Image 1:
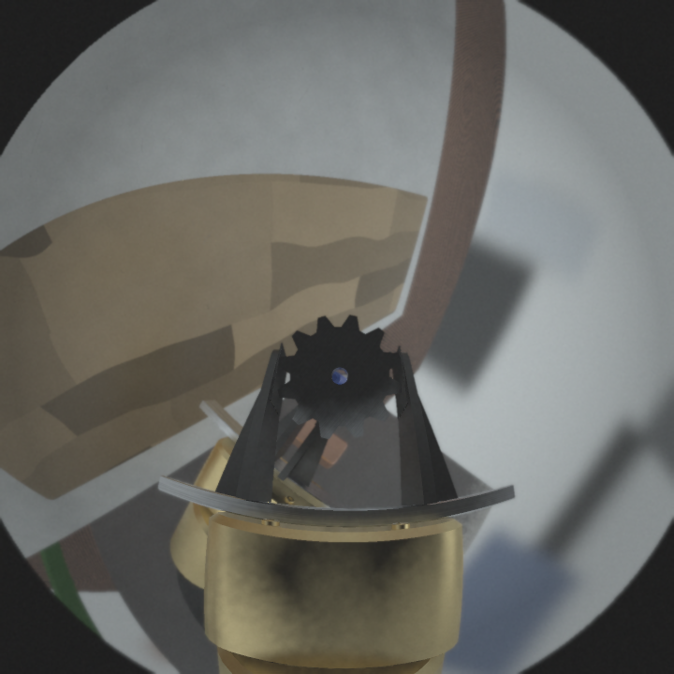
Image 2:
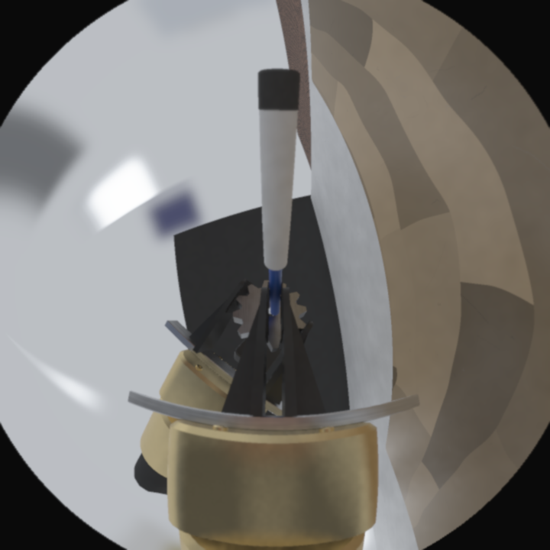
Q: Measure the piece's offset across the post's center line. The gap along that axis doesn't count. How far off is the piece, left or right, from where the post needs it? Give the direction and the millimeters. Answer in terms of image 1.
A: 3.2 mm right
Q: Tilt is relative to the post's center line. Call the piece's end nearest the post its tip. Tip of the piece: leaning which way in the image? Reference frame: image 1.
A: Left
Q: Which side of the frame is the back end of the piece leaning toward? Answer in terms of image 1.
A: Right
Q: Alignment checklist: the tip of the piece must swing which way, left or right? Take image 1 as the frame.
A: right
